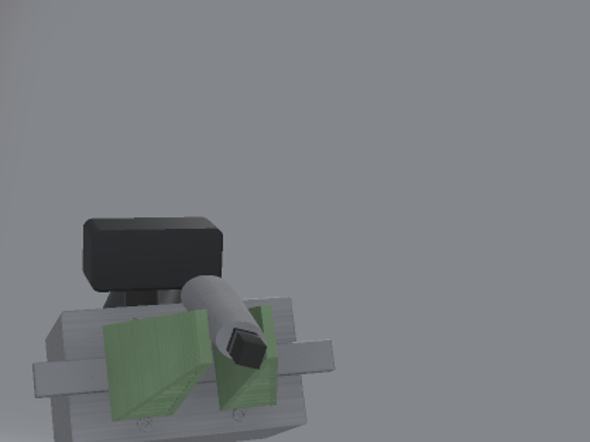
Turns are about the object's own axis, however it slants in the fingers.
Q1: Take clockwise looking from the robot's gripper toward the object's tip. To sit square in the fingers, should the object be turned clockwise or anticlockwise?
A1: clockwise
